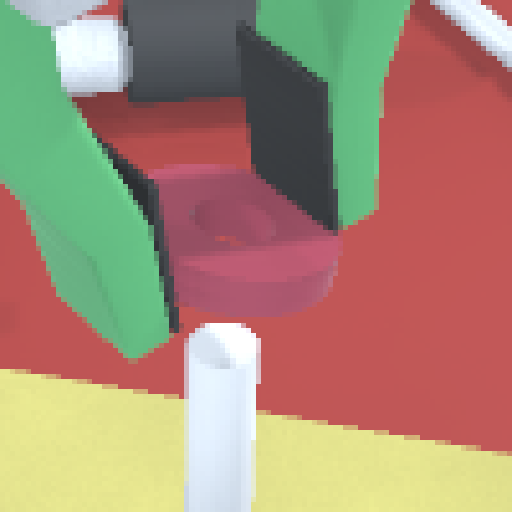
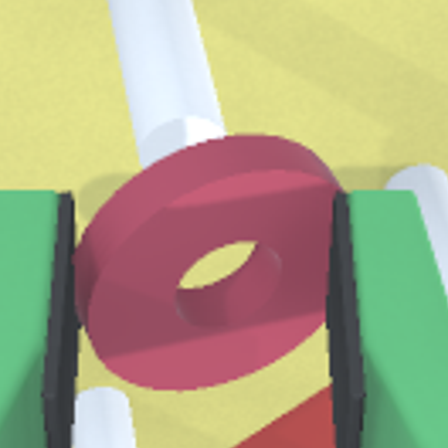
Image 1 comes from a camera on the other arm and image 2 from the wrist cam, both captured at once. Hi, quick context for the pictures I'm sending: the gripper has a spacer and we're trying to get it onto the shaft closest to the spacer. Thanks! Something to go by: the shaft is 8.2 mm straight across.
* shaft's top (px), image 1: (223, 344)
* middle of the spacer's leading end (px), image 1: (224, 258)
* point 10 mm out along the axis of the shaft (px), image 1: (225, 276)
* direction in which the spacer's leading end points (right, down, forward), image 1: [-0.20, 0.81, 0.55]
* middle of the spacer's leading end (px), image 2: (206, 246)
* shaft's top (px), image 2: (184, 151)
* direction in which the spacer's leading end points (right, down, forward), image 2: [-0.37, -0.62, 0.69]
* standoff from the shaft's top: 12.5 mm
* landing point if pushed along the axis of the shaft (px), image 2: (184, 149)
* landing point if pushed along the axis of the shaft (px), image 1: (221, 343)
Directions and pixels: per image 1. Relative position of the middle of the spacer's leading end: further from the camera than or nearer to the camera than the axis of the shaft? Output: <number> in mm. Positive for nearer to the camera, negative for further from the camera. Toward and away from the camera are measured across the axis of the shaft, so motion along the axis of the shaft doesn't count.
-0.3
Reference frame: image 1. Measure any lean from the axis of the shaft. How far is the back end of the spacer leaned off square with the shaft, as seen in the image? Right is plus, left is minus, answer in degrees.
10°
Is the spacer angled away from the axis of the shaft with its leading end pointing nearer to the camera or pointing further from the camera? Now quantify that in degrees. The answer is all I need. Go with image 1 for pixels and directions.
8° nearer
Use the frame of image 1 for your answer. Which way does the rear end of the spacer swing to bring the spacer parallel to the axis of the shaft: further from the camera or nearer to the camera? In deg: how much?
8° nearer
